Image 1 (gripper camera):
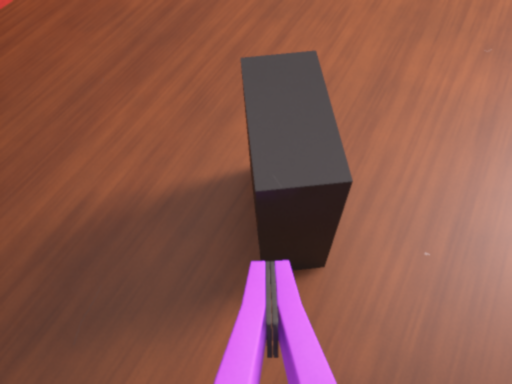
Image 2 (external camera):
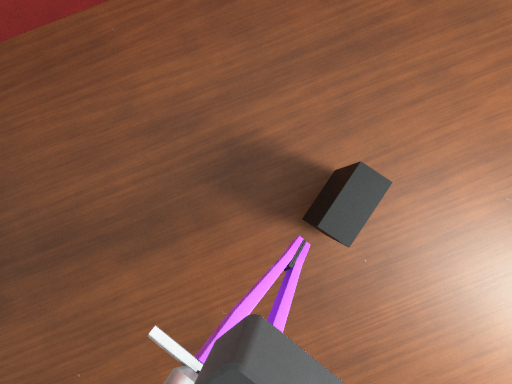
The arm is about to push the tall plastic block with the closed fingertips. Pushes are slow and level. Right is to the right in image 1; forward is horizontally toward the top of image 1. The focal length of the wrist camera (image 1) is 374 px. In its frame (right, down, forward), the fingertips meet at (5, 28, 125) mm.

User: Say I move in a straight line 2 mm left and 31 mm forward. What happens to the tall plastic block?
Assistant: It slides, and turns clockwise by about 10° (seen from above).

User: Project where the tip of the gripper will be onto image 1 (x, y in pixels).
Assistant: (262, 196)

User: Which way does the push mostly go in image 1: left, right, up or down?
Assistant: up

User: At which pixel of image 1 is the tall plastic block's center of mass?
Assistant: (286, 172)

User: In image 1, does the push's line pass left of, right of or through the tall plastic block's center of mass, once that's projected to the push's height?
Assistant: Left of it

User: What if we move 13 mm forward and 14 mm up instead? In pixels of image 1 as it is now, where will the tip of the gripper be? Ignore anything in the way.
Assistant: (269, 221)

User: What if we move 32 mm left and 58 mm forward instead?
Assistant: (191, 143)

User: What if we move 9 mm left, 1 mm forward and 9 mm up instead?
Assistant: (242, 262)

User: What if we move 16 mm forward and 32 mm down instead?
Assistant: (269, 266)
